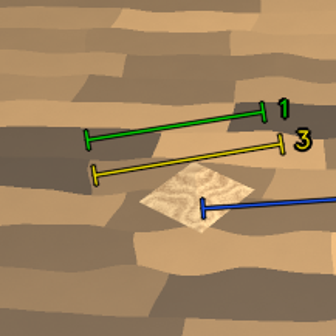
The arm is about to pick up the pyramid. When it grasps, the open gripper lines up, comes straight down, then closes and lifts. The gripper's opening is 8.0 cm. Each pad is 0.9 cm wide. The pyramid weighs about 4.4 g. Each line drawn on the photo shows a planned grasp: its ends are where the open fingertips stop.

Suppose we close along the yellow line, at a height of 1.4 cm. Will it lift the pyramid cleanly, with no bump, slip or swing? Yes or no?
No
